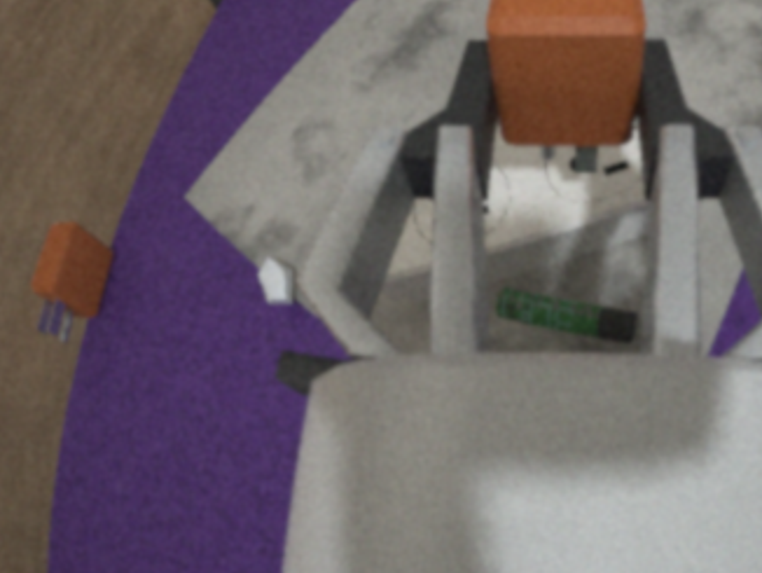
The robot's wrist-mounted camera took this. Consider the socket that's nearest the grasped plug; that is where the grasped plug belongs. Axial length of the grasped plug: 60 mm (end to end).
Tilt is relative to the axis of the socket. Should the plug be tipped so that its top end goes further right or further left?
left

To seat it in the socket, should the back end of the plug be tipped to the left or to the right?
left

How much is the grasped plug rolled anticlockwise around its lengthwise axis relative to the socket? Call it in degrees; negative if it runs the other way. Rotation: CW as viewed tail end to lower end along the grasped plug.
-14

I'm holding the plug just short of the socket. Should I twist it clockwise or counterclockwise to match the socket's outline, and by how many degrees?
Counterclockwise, 14 degrees.

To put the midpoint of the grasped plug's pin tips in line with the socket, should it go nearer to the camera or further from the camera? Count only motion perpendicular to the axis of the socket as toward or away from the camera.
further

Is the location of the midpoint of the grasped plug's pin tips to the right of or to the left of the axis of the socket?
left

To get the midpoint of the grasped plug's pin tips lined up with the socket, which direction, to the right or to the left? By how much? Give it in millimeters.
right, 8.0 mm
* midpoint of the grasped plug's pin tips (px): (567, 154)
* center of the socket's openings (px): (595, 157)
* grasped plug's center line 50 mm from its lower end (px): (566, 21)
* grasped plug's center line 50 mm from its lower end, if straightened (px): (525, 32)
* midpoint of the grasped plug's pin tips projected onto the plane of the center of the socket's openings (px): (579, 186)
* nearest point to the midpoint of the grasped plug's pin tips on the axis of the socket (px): (586, 124)
